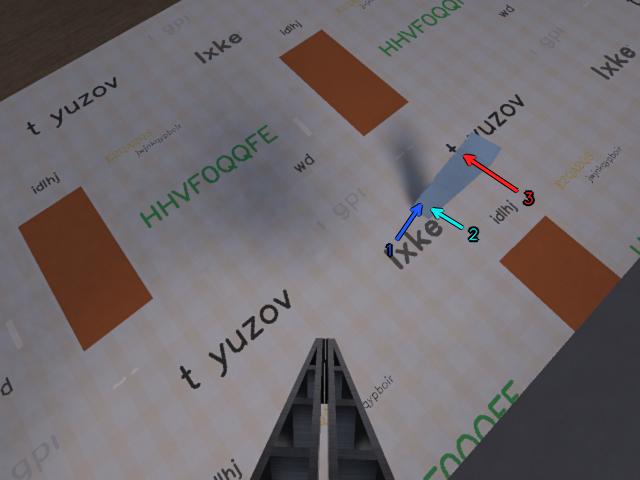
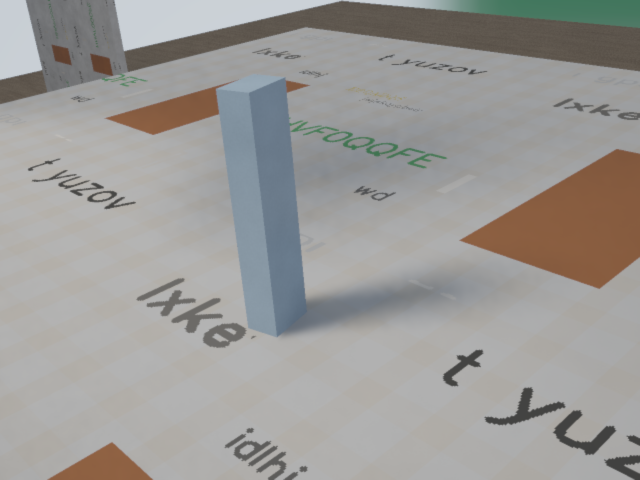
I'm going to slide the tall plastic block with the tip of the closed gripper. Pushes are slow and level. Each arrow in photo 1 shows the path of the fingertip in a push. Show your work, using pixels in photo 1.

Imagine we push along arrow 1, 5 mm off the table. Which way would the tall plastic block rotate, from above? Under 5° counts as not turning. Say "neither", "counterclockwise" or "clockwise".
Center of mass: [445, 184]
Path: [397, 238] to [420, 205]
Looking along the push, its line passes 5 mm left of the center of mass.
Pushing on the left turns it clockwise.
Answer: clockwise
